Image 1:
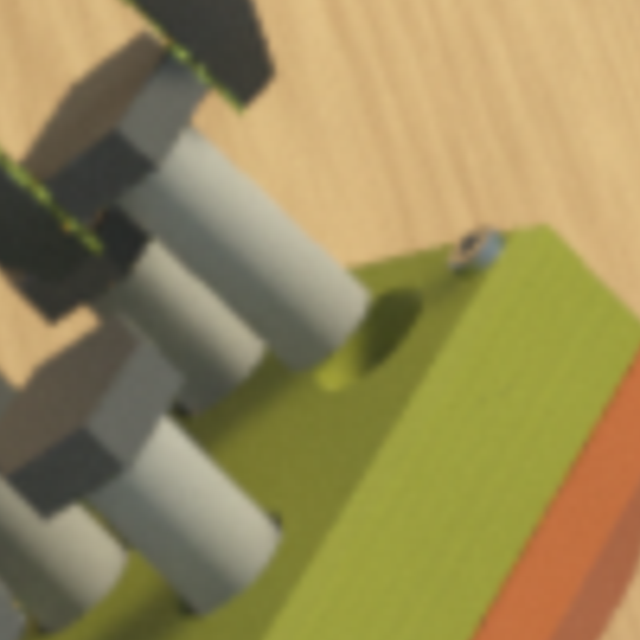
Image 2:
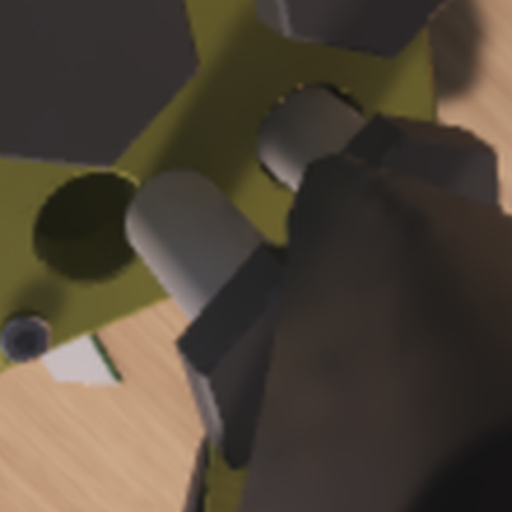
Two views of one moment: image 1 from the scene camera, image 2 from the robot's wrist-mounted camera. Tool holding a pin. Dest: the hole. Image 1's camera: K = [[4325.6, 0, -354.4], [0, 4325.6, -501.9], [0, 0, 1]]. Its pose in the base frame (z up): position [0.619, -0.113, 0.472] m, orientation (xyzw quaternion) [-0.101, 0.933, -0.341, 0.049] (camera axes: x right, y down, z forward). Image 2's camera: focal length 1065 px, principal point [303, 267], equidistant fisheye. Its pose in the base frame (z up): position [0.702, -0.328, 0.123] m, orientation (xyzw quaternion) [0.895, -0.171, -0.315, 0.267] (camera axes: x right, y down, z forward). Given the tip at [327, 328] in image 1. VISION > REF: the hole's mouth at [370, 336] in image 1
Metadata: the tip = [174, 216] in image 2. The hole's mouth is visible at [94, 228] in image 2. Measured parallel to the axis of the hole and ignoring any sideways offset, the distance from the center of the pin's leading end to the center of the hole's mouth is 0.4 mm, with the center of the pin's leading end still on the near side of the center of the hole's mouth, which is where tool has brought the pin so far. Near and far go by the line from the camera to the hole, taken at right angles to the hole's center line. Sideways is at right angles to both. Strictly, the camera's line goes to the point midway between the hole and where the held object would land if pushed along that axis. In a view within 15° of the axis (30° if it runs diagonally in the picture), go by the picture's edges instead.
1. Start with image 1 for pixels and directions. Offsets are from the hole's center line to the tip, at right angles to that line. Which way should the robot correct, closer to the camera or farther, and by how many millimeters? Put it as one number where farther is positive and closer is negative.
-9 mm

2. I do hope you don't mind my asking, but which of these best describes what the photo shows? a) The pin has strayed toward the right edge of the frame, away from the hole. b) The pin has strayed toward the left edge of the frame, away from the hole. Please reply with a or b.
b

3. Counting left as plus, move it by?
-3 mm

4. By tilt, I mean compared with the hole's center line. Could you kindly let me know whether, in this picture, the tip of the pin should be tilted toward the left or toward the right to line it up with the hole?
The tip should be tilted toward the left.

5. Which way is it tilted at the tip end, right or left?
right
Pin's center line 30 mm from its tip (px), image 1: [138, 149]
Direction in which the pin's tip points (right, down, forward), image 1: [0.72, 0.69, 0.13]
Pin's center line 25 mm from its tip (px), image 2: [261, 315]
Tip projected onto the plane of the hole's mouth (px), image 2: [173, 215]
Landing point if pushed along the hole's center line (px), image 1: [329, 330]
